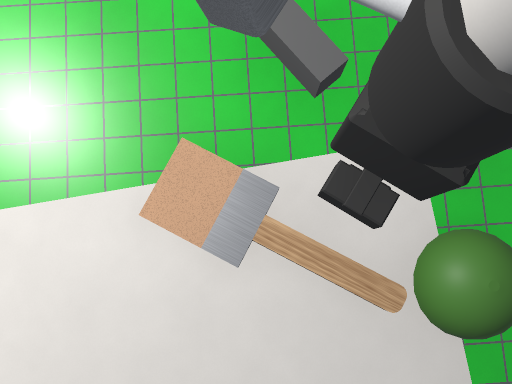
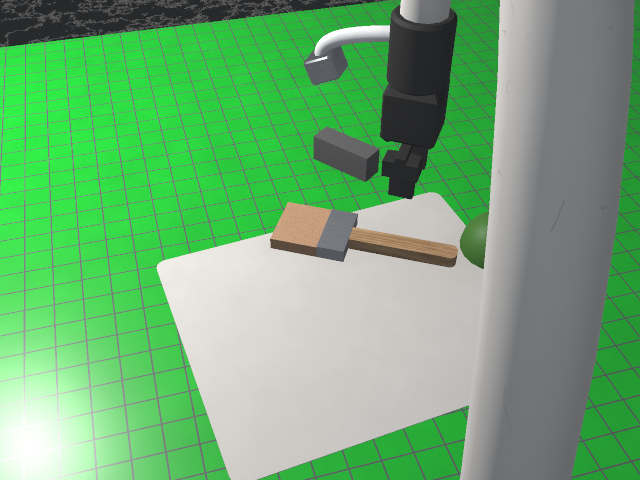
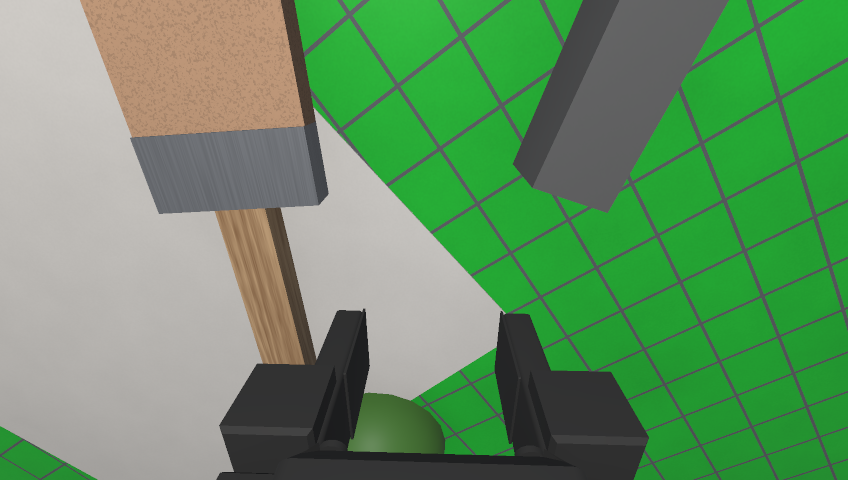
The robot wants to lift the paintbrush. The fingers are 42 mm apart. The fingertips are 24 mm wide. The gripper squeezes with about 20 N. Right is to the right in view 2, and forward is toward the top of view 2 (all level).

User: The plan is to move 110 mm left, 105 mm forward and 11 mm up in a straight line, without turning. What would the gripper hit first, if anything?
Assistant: Nothing
